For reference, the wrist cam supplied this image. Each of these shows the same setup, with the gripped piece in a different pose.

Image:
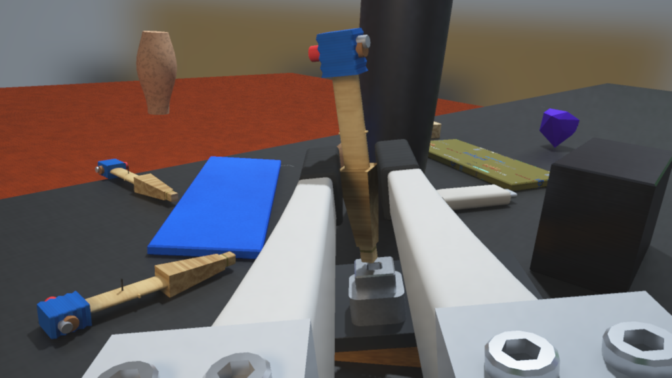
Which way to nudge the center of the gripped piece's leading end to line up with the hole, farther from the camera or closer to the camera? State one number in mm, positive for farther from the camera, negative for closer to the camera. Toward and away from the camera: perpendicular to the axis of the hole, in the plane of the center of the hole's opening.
-0.5
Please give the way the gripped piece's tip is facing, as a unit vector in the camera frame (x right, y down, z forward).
[0.14, 0.94, 0.31]

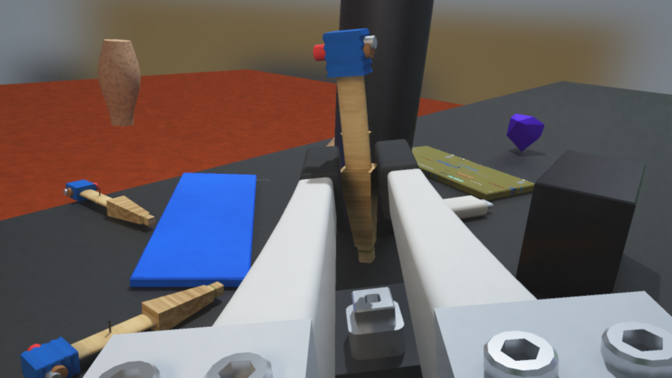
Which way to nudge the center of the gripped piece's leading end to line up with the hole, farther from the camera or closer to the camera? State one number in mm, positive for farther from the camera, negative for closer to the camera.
-4.6
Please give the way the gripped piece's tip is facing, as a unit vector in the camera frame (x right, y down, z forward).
[0.10, 0.94, 0.33]

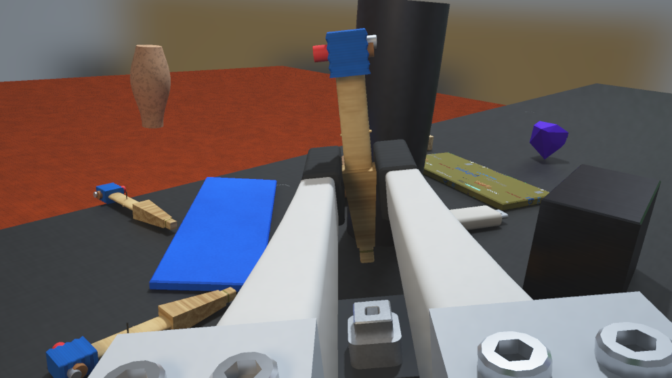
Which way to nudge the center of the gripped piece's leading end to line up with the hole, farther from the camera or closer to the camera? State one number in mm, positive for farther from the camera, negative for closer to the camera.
0.0
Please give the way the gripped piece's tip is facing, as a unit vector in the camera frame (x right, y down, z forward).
[0.10, 0.94, 0.33]

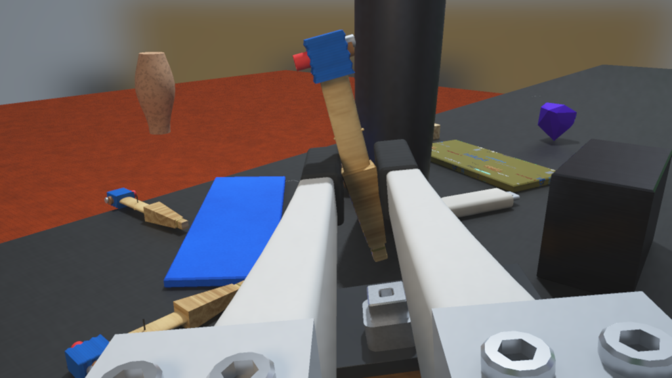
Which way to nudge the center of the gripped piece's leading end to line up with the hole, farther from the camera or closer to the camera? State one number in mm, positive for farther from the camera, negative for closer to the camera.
1.1
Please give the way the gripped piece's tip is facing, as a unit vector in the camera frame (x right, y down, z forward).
[0.25, 0.92, 0.31]

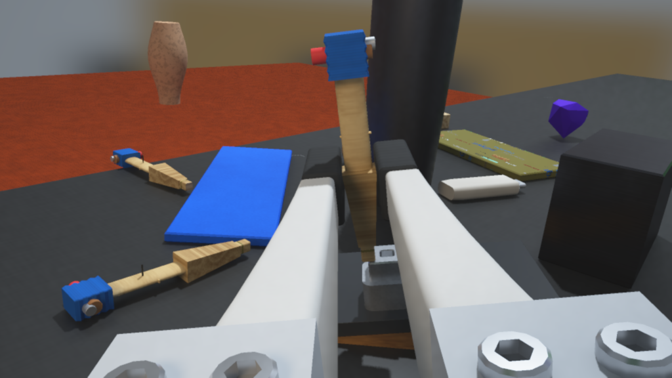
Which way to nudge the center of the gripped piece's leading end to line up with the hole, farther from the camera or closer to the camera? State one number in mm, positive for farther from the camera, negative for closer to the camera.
2.9
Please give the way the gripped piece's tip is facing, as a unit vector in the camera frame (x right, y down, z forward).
[0.12, 0.92, 0.37]

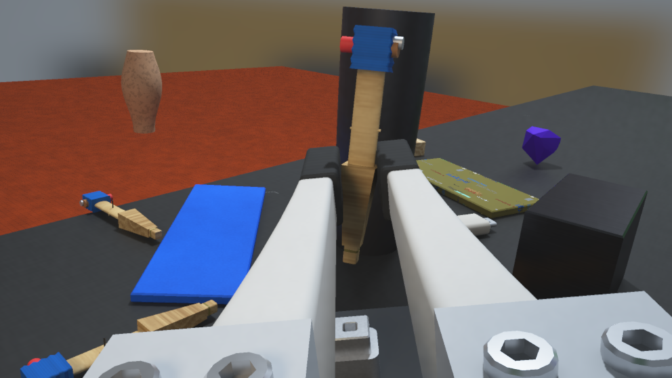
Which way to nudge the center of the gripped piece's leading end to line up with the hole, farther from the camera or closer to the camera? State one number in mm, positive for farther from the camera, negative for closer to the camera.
0.1
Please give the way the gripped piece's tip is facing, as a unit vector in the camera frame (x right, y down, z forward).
[-0.10, 0.97, 0.23]

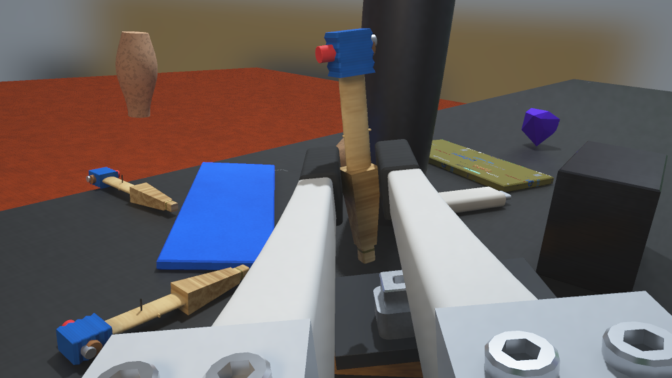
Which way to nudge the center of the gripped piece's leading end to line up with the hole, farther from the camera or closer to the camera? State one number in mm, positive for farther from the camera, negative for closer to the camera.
-1.2
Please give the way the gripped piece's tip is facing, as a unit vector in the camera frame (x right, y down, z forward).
[0.09, 0.94, 0.33]

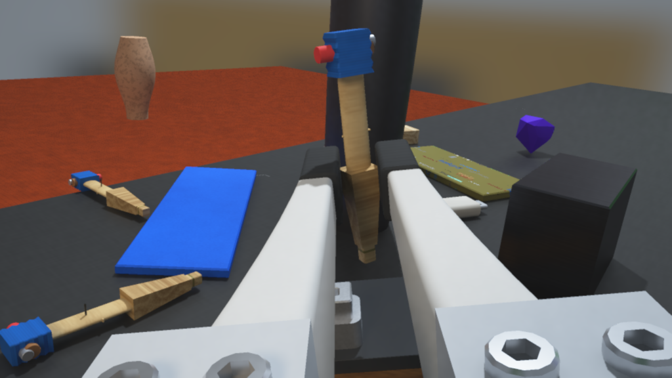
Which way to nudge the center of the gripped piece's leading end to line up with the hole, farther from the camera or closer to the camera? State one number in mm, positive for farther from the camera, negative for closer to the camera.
-0.1
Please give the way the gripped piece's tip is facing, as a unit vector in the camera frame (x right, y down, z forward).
[0.10, 0.94, 0.33]
